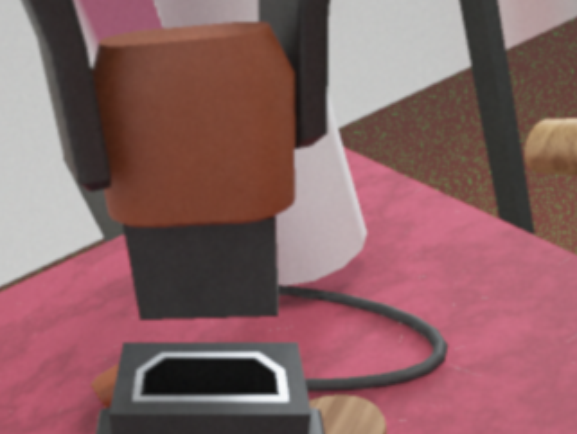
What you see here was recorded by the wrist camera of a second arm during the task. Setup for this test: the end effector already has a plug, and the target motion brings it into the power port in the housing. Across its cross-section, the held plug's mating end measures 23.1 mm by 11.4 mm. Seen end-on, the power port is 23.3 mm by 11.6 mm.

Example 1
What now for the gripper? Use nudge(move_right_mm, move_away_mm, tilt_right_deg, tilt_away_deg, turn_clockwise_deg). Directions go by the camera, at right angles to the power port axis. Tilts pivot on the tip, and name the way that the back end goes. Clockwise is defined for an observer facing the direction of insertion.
nudge(-0.2, -7.4, 5, -1, -6)
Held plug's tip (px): [211, 302]
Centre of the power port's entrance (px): [210, 375]
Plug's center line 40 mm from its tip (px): [184, 42]
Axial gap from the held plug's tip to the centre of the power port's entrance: 10.2 mm
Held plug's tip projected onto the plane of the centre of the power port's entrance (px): [211, 351]
